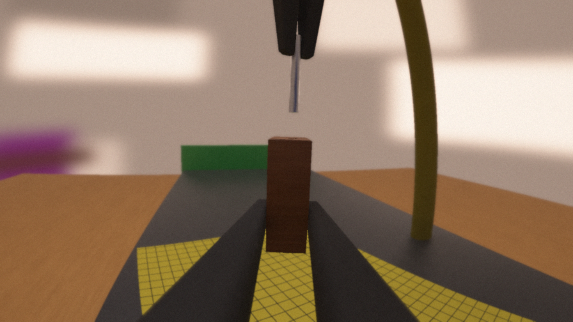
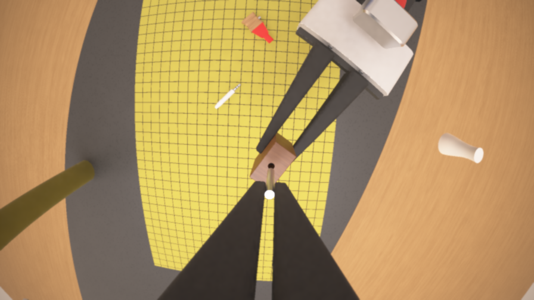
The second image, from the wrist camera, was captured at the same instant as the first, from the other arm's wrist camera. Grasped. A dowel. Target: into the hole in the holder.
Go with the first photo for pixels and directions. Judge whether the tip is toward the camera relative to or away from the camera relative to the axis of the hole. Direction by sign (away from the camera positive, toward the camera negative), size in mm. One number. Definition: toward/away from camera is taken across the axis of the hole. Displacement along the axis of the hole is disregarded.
0

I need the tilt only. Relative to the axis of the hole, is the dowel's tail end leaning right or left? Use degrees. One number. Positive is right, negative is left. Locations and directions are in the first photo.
0

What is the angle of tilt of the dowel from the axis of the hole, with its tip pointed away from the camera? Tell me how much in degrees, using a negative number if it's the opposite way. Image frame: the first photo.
0

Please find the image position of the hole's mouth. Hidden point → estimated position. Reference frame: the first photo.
(292, 138)

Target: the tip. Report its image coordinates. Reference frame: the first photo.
(293, 112)

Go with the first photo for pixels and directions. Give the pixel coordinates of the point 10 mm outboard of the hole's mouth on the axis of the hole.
(293, 117)

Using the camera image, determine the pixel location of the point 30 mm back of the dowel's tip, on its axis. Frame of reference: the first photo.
(296, 52)

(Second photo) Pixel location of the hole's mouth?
(271, 166)

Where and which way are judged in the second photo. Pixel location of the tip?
(270, 171)

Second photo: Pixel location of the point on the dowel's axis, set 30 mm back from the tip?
(269, 188)

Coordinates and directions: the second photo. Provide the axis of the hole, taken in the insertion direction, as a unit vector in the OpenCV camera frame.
[0.02, -0.20, 0.98]

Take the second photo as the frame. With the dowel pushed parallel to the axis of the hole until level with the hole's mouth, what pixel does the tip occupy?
(271, 166)

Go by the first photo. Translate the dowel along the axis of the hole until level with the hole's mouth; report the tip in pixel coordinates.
(292, 138)

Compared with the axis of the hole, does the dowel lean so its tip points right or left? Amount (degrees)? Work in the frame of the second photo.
0°
